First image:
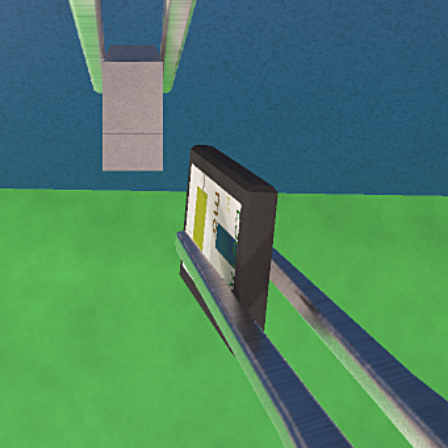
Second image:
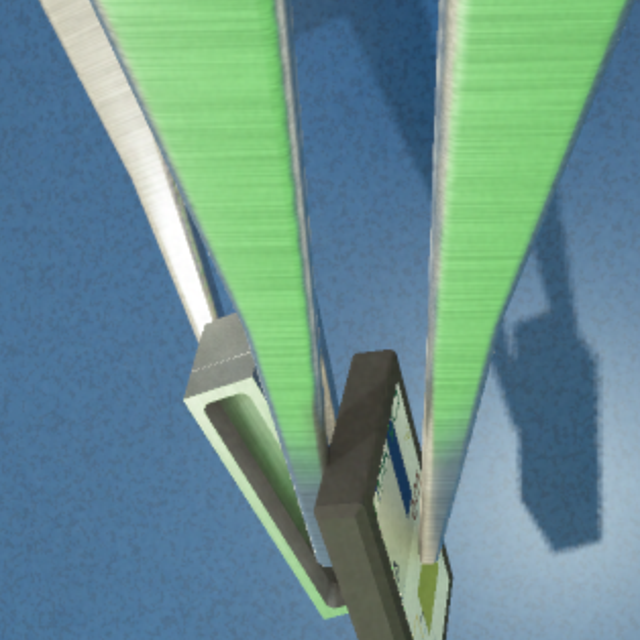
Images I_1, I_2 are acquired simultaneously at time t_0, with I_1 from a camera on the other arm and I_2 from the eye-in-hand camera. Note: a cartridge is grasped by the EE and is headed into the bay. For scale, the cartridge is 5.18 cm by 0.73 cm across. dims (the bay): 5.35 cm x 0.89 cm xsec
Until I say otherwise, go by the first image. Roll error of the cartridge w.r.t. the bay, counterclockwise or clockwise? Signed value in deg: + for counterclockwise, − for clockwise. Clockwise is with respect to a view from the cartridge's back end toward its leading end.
-10
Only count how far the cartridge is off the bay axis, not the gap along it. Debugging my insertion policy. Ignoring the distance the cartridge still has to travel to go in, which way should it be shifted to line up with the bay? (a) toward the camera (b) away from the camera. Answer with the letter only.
b
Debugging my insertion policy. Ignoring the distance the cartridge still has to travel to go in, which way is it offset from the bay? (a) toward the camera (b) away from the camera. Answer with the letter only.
a
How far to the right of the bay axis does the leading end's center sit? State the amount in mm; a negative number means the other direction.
24.6
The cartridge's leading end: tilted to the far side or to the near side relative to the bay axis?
far side
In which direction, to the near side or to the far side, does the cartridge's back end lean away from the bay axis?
near side
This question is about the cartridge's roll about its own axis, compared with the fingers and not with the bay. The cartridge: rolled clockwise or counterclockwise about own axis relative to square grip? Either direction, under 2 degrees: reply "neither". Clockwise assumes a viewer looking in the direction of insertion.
counterclockwise
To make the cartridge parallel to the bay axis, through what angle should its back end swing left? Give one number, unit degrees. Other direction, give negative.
-5
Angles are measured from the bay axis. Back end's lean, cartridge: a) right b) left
b
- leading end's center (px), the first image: (229, 162)
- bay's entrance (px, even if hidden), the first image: (132, 145)
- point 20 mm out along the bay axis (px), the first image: (132, 221)
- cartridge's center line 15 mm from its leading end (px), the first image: (223, 220)
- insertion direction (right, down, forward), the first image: [0.00, -0.99, -0.11]
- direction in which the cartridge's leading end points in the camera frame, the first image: [0.08, -0.99, -0.09]
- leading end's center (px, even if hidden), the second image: (407, 471)
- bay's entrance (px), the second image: (291, 509)
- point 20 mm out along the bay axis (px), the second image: (280, 586)
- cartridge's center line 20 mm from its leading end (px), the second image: (393, 550)
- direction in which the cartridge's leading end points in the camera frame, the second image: [0.12, -0.69, 0.71]
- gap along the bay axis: 3.7 mm
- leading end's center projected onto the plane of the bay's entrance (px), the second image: (407, 458)
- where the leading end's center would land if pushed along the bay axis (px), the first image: (229, 148)
